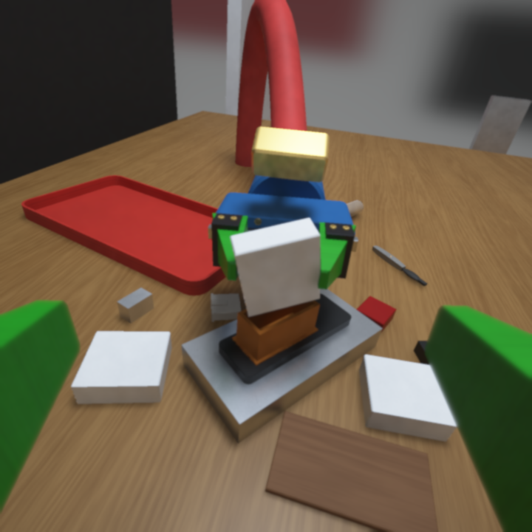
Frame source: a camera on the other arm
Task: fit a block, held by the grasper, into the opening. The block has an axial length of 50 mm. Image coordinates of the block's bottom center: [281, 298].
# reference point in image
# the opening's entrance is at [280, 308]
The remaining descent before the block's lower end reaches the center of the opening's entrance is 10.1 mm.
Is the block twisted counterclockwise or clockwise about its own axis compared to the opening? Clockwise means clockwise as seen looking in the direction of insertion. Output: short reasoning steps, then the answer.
Across its bottom, its midline runs from [247, 307] to [314, 290]
Matched to the opening, that would run from [253, 317] to [306, 281]
So it's rolled about 25° clockwise
=> Clockwise
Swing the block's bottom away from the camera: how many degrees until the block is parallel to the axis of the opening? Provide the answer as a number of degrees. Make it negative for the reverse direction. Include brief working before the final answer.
If it were straight, the block would be seen about 51° from end-on
It's seen about 41° from end-on
Its back end leans 51 - 41 = 10° closer to the camera, so its bottom points farther from the camera
=> -10
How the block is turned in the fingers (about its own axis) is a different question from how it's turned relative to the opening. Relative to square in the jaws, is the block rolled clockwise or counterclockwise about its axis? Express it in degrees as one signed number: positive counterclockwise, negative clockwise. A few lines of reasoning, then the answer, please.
Across its bottom, its midline runs from [247, 307] to [314, 290]
Square in the fingers, that would run from [247, 298] to [316, 298]
So it's rolled about 19° counterclockwise
=> 19
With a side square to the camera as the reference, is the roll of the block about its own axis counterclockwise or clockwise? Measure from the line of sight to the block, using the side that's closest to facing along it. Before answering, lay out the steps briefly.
Across its bottom, its midline runs from [247, 307] to [314, 290]
Square to the camera, that would run from [246, 302] to [315, 294]
So it's rolled about 11° counterclockwise
=> Counterclockwise
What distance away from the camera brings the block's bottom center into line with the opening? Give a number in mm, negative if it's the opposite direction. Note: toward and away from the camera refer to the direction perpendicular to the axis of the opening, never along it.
2.5
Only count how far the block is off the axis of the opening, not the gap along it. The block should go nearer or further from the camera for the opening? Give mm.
Further, 2.5 mm.
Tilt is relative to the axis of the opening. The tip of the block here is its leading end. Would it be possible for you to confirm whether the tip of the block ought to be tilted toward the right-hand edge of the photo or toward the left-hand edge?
It ought to be tilted toward the left-hand edge.
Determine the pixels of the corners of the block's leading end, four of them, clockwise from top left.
[245, 298], [310, 281], [318, 298], [249, 316]
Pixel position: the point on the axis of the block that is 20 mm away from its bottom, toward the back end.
[278, 275]
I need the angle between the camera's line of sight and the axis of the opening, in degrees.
49
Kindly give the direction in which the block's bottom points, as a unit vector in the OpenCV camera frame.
[0.10, 0.72, 0.68]
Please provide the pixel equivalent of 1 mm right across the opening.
1.6
